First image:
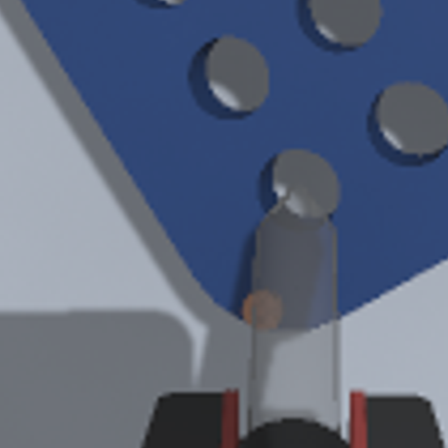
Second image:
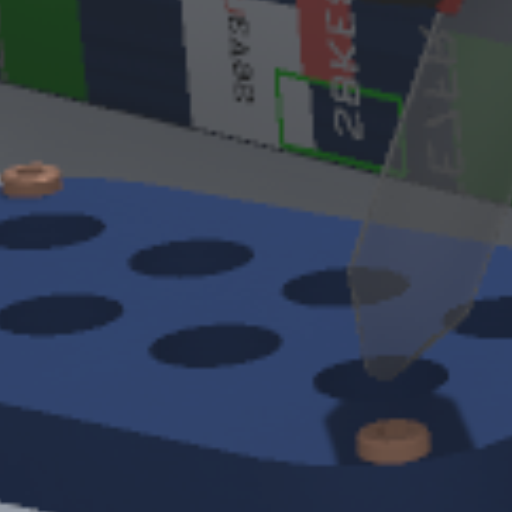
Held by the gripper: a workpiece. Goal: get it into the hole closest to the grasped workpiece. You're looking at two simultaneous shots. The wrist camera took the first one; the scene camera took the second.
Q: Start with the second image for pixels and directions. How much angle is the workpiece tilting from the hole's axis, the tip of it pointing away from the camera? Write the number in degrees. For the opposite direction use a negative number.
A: 23
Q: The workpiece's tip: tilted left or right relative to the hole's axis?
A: left
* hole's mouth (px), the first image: (298, 190)
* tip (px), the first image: (296, 192)
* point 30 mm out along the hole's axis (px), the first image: (231, 255)
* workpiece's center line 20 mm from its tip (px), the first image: (295, 313)
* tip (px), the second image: (379, 369)
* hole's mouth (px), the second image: (380, 378)
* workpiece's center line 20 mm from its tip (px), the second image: (457, 155)
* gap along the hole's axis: 0.7 mm
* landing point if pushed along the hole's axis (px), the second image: (380, 378)
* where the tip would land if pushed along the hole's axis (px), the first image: (298, 191)
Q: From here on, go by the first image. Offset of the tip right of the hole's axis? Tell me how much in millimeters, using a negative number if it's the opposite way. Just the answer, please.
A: 0.0
